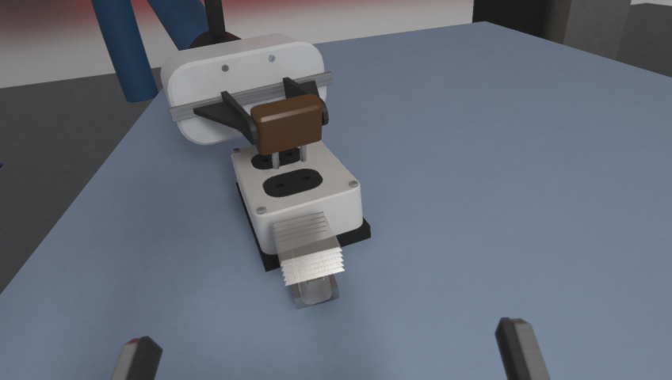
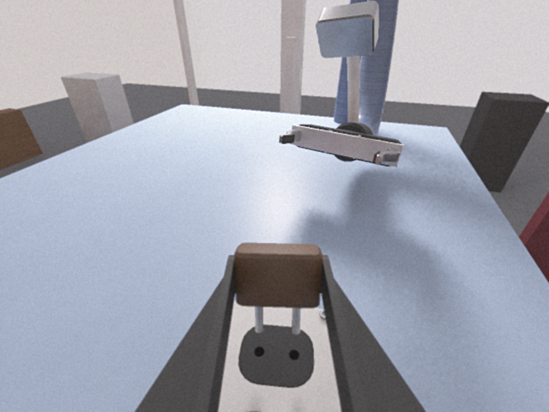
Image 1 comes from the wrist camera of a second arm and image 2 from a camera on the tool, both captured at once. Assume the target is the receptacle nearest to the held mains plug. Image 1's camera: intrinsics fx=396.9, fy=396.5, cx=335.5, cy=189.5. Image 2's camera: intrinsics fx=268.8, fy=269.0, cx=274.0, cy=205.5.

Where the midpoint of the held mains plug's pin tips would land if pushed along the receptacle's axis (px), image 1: (293, 184)
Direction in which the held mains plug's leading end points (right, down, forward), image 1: [-0.04, 0.67, 0.74]
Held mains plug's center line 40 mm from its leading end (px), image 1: (287, 115)
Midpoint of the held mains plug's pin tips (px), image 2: (277, 331)

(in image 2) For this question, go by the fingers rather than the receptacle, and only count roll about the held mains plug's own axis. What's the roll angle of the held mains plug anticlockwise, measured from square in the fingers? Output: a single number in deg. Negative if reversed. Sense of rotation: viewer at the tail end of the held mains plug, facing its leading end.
-2.6

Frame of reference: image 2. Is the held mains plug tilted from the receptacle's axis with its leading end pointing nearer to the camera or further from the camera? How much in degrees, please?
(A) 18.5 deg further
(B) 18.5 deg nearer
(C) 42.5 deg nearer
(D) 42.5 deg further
B

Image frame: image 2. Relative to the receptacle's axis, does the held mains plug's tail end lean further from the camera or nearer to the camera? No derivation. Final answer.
Further
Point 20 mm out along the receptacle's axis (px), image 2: (276, 332)
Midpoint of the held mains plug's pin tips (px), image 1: (290, 163)

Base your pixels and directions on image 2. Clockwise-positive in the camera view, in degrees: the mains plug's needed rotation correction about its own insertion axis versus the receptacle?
2.6°

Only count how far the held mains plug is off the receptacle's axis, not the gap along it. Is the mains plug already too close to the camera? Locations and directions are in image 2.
No

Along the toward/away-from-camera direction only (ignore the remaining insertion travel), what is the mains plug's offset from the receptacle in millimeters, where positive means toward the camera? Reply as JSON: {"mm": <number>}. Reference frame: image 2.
{"mm": -3.1}
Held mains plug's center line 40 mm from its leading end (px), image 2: (278, 261)
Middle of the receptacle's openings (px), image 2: (276, 353)
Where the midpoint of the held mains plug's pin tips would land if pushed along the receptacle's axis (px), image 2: (277, 347)
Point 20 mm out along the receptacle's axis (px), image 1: (287, 156)
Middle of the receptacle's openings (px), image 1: (292, 181)
